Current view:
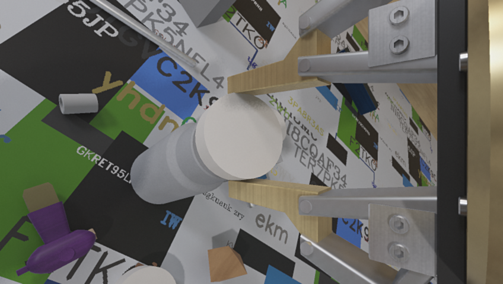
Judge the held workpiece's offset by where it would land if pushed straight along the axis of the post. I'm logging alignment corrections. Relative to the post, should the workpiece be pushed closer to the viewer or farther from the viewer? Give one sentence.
It should be pushed farther from the viewer.
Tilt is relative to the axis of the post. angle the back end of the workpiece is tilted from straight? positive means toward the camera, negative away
+13°
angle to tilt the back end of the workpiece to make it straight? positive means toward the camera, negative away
-13°
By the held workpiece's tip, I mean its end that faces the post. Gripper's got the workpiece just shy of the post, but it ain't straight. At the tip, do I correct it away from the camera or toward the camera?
Toward
